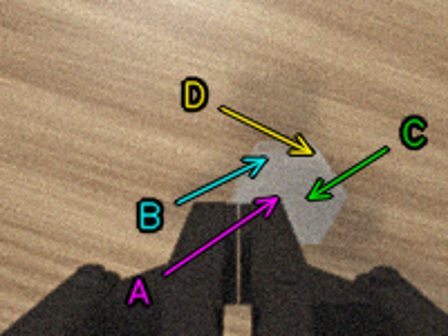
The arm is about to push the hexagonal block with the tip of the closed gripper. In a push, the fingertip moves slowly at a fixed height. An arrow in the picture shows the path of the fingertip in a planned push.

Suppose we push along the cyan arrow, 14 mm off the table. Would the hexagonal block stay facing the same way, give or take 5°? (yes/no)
no
